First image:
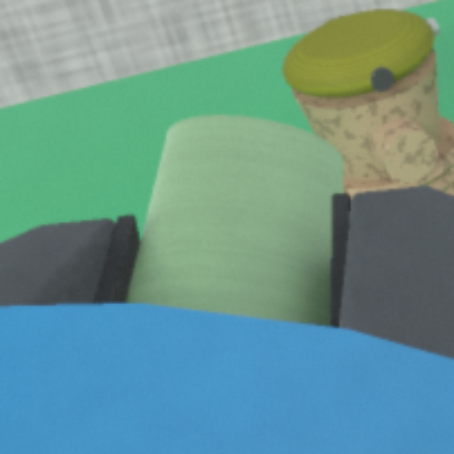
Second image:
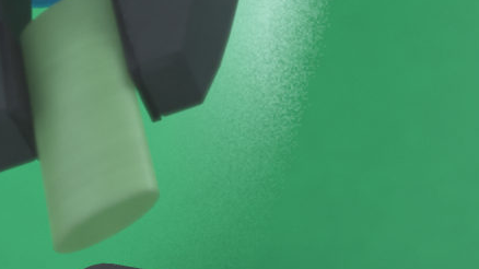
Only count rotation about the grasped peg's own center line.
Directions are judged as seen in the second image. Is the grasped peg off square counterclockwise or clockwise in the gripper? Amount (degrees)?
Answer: counterclockwise, 17°
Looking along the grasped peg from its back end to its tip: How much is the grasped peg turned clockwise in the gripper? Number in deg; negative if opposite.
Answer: 17
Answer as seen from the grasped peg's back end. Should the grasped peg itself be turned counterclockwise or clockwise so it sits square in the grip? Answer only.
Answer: counterclockwise
